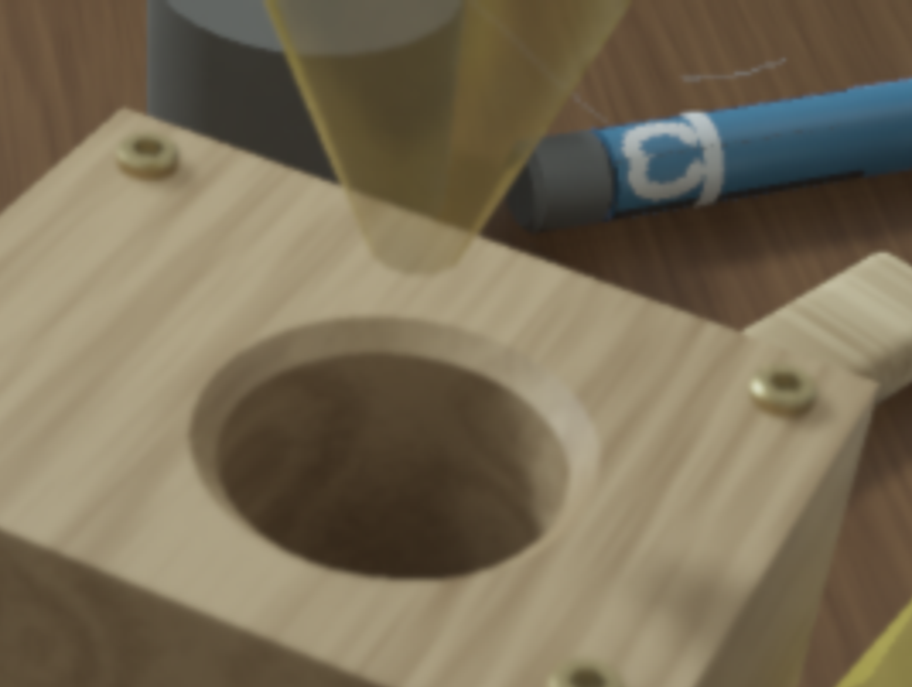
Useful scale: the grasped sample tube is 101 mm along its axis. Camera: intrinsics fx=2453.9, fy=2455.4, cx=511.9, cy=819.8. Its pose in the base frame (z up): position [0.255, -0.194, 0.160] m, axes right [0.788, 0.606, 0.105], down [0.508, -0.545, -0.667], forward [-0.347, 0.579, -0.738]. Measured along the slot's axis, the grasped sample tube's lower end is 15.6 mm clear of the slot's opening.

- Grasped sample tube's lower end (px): (415,247)
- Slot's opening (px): (396,441)
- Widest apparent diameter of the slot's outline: 358 px
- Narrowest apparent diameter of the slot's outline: 228 px
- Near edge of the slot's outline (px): (385,560)
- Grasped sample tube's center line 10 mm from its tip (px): (428,108)
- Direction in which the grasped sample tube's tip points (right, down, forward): [-0.11, 0.67, 0.74]
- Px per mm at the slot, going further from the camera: 9.4
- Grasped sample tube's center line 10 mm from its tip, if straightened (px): (428,108)
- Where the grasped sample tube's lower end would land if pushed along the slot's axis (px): (398,440)
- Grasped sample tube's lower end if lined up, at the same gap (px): (413,248)

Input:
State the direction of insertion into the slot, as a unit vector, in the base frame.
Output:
[0.00, 0.00, -1.00]

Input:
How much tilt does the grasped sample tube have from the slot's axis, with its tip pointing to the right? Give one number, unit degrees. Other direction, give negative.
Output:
0

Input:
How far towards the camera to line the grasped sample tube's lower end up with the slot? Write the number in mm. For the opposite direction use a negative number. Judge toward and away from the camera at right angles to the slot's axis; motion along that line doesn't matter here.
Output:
0.1

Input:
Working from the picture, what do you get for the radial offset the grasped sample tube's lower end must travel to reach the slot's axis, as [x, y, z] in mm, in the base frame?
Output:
[0.0, -0.2, 0.0]

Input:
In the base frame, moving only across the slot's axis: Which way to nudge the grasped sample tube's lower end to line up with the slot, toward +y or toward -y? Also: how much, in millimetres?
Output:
-y, 0.2 mm
